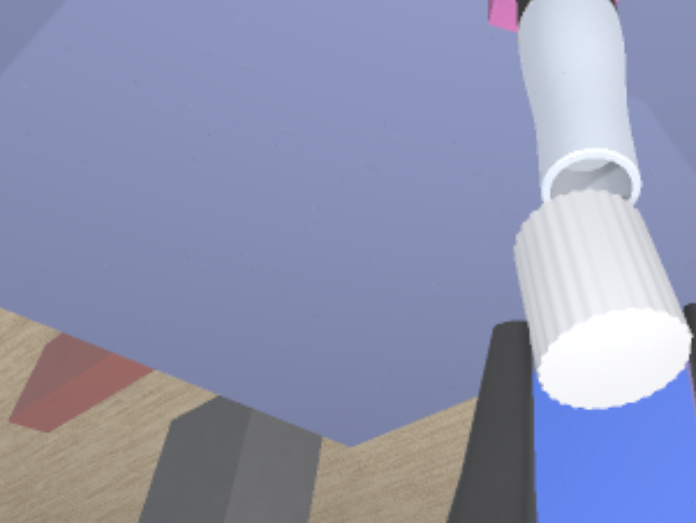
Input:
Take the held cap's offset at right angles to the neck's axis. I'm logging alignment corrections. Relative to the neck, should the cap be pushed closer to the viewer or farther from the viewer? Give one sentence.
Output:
It should be pushed closer to the viewer.
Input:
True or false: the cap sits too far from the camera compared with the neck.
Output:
True
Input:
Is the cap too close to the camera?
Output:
No.
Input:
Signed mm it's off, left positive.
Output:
4 mm
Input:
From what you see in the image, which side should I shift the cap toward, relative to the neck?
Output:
The right
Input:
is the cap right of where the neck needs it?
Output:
no
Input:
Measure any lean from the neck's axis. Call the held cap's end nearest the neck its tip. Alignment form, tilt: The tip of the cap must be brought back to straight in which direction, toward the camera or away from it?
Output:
The tip must be brought back 5° toward the camera.
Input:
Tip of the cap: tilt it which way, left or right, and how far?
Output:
7° to the right
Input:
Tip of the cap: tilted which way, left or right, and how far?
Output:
7° to the left
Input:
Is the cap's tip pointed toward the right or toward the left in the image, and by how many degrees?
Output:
Toward the left, 7°
